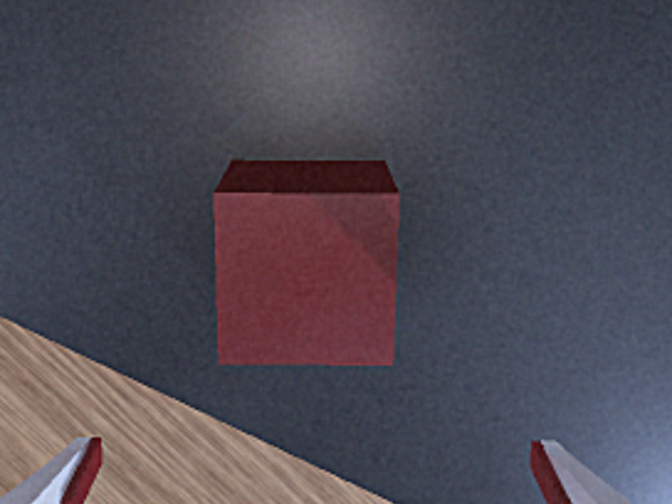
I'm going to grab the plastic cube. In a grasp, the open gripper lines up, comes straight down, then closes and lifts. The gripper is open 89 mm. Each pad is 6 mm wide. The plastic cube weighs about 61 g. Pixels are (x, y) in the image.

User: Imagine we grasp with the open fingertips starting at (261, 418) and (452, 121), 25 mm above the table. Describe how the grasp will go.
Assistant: It's held firmly, and lifts cleanly.
